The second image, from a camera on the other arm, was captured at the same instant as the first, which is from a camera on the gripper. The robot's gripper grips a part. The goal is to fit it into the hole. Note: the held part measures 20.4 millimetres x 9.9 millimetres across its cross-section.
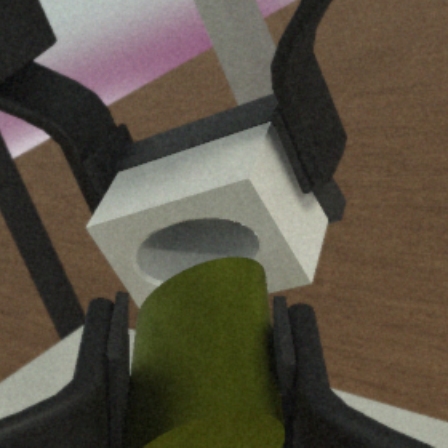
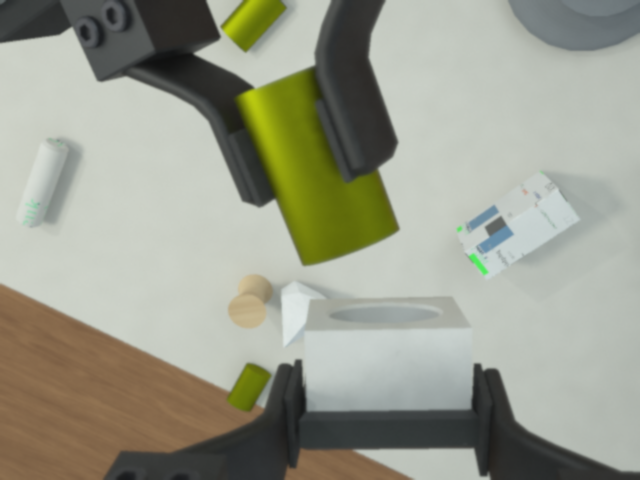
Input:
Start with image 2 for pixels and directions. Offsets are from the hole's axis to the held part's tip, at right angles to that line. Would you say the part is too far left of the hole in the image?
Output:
Yes
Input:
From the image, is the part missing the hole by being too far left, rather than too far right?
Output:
Yes
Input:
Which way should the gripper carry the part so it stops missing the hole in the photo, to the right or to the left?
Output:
It should carry it to the right.
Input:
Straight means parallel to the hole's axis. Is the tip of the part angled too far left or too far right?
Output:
Too far right
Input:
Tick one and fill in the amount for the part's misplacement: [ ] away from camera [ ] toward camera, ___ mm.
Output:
Toward camera, 1.8 mm
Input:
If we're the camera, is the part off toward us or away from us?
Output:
toward us
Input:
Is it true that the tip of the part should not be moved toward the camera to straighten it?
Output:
No
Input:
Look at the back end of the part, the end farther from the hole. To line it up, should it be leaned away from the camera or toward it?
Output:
Away
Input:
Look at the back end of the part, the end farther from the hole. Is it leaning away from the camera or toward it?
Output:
Toward it
